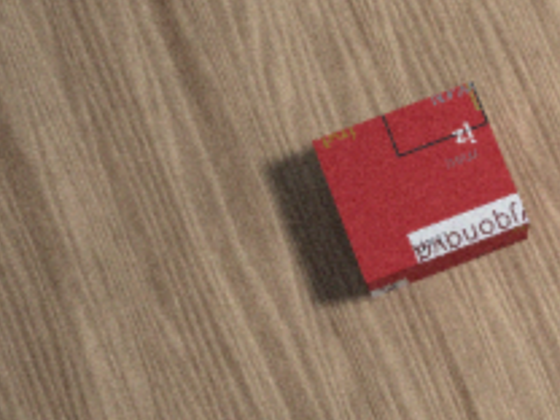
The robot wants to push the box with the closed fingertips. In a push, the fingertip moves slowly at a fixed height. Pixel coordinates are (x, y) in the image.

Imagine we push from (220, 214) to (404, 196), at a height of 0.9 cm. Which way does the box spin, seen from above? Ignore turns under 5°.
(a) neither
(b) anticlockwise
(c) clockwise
a
